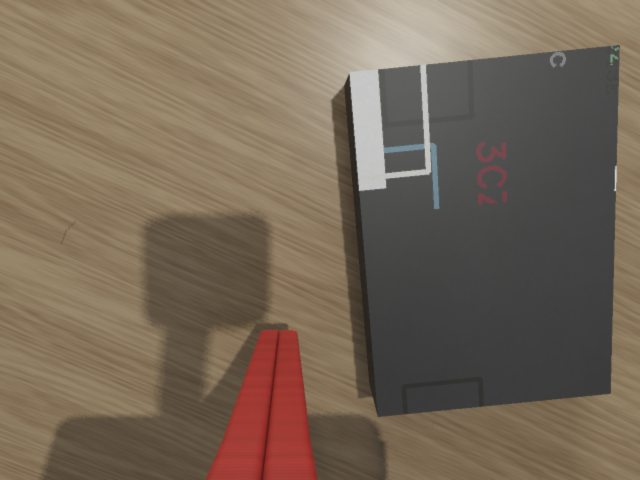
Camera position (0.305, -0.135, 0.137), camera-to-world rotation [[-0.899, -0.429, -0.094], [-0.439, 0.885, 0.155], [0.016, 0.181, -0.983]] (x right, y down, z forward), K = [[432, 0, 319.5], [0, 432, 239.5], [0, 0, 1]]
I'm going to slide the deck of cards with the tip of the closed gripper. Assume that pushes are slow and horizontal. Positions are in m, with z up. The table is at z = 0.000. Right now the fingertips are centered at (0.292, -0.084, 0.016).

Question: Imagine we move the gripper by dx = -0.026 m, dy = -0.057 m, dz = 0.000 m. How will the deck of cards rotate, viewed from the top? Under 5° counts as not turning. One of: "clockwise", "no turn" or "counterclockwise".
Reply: clockwise
